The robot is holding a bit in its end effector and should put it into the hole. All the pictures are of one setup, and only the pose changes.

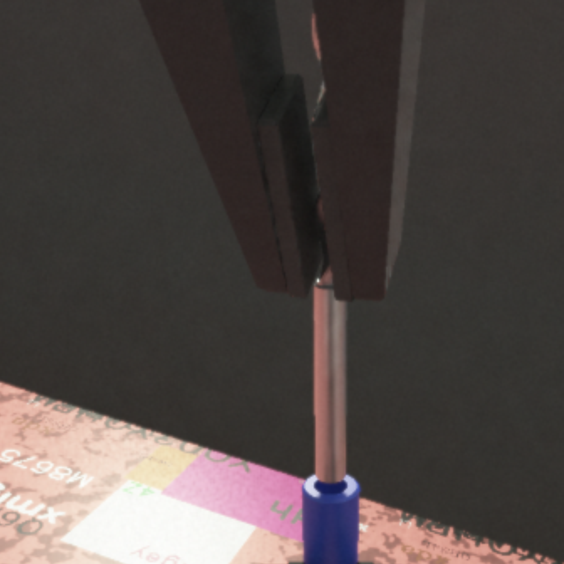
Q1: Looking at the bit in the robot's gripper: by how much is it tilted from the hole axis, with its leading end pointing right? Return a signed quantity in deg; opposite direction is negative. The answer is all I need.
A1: 0

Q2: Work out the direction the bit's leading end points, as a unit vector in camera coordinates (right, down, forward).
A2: [0.00, 0.90, 0.43]

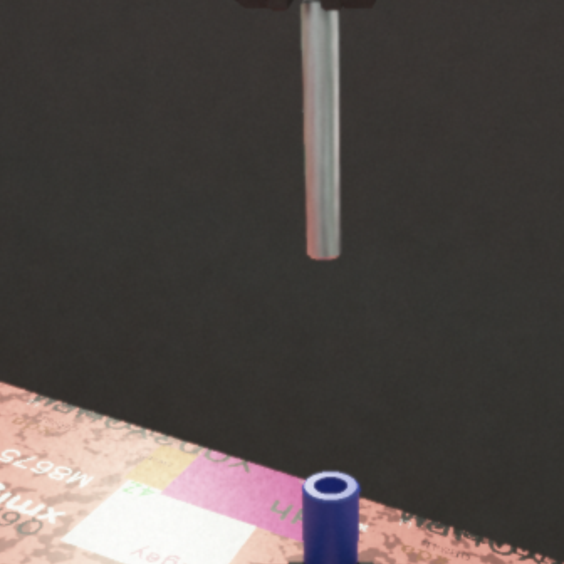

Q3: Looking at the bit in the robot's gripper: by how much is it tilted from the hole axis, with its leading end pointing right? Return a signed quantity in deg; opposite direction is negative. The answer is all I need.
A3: 1

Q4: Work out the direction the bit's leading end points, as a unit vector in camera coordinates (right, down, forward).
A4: [0.02, 0.94, 0.35]

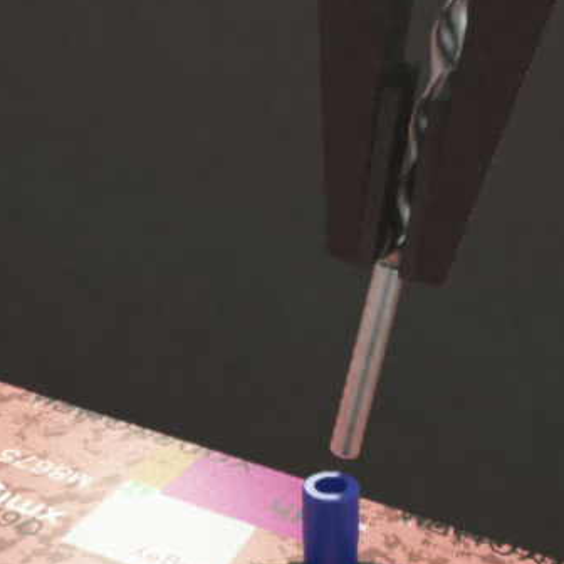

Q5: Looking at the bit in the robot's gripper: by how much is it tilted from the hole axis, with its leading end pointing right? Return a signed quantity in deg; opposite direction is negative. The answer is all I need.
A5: -13

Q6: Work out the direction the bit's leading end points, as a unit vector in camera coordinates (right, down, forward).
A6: [-0.22, 0.92, 0.33]

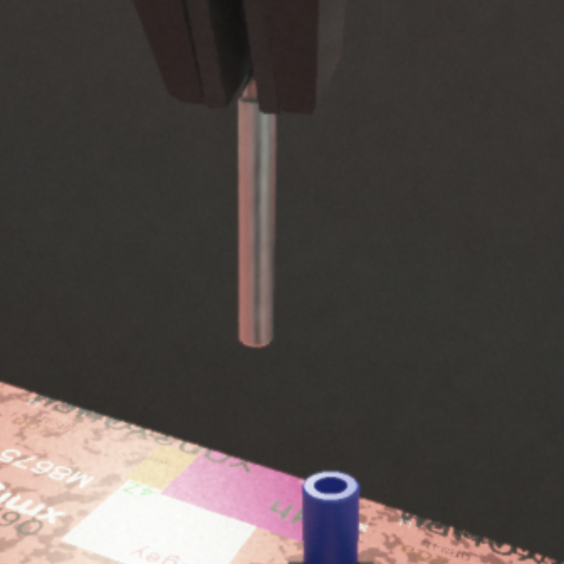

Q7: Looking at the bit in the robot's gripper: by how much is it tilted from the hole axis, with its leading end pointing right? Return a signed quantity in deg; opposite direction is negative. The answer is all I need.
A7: -3

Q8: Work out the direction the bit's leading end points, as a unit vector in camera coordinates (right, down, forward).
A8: [-0.05, 0.89, 0.46]

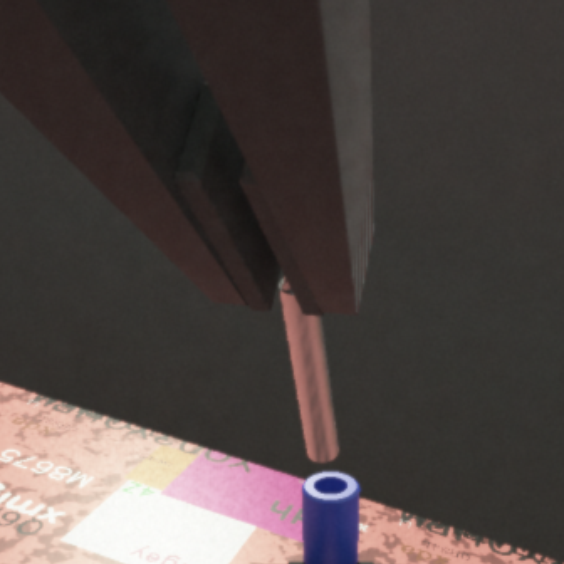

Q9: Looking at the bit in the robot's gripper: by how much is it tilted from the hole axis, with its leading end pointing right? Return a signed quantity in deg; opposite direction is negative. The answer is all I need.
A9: 5

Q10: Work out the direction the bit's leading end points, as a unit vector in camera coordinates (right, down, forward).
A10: [0.09, 0.71, 0.70]

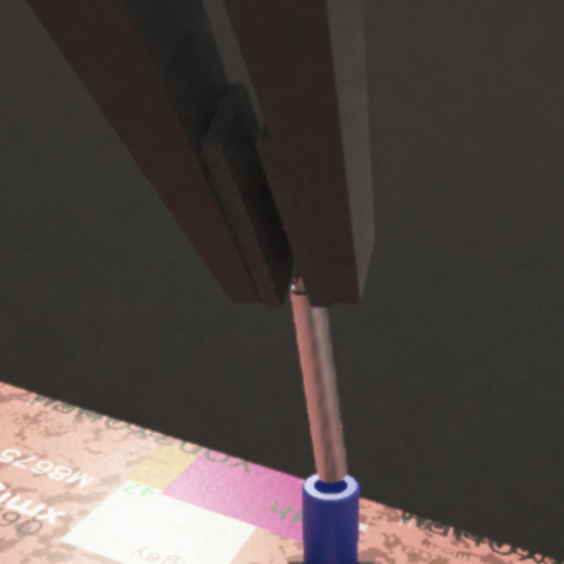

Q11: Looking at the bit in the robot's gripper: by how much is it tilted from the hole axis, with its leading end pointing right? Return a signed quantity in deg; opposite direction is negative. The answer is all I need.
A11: 6

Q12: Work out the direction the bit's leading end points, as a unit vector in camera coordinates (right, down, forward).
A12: [0.11, 0.86, 0.50]

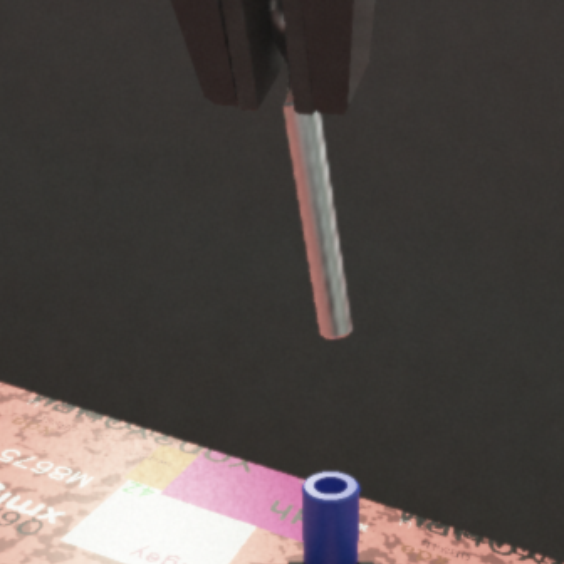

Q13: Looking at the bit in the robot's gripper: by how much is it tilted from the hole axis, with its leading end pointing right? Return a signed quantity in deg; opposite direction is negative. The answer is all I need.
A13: 9

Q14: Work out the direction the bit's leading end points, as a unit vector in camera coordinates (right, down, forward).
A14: [0.15, 0.91, 0.38]

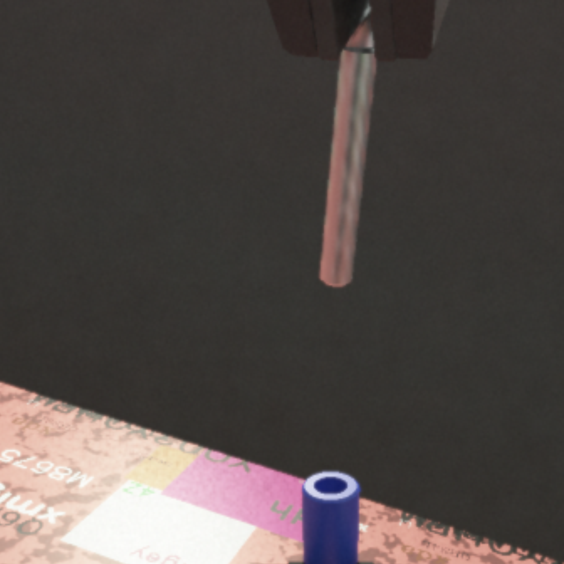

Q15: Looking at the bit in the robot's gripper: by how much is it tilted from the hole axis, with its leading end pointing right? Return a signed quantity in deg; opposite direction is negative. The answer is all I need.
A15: -5

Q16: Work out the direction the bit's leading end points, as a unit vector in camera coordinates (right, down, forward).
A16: [-0.09, 0.84, 0.53]
